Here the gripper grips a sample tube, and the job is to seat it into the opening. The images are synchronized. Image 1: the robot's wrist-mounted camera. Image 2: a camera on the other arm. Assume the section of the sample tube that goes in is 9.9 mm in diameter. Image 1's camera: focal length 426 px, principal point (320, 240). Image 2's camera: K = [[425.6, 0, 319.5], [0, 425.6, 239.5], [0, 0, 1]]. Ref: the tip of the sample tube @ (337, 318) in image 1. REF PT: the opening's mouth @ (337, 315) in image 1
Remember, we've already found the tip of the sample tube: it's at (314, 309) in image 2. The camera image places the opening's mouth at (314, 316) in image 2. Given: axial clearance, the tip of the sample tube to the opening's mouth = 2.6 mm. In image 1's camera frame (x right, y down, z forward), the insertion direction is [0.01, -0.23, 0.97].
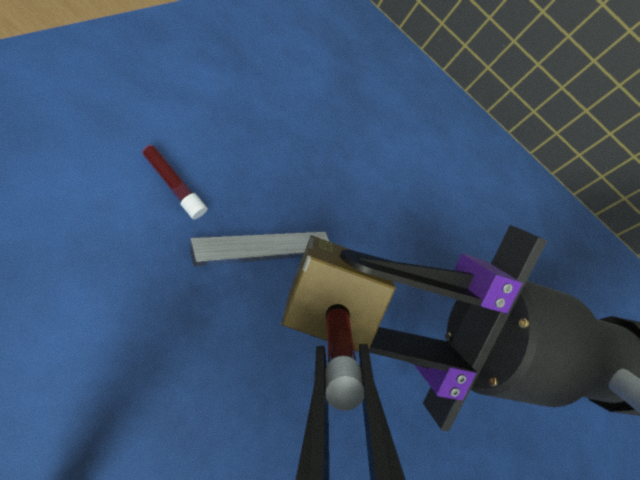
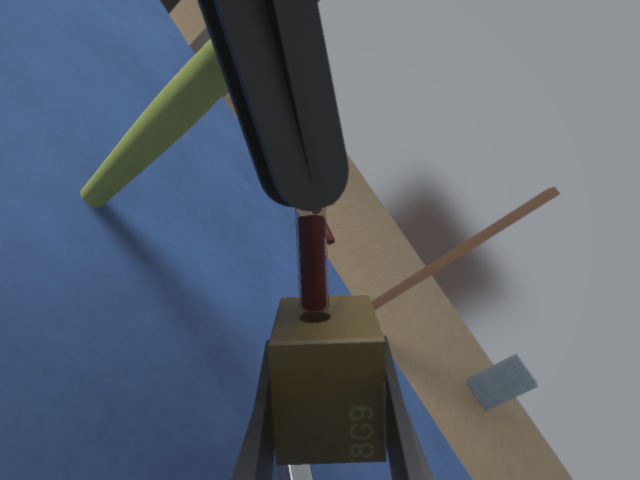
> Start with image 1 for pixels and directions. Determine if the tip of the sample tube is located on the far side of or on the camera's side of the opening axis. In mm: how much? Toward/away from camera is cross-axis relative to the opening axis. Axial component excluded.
0.0 mm

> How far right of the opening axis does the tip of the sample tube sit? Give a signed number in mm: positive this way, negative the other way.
0.0

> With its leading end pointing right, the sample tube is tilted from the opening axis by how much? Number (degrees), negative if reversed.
-1
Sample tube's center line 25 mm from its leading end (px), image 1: (340, 345)
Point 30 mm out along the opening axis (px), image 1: (340, 348)
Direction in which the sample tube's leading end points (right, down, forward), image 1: [0.00, -0.23, 0.97]
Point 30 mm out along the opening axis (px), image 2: (310, 228)
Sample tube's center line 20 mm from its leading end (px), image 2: (312, 250)
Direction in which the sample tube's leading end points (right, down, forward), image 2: [0.03, 0.98, 0.21]
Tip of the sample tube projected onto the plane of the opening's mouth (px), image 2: (314, 316)
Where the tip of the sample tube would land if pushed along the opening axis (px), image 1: (337, 315)

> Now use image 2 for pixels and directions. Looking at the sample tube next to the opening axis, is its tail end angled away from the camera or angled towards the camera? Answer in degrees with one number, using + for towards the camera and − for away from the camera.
+1
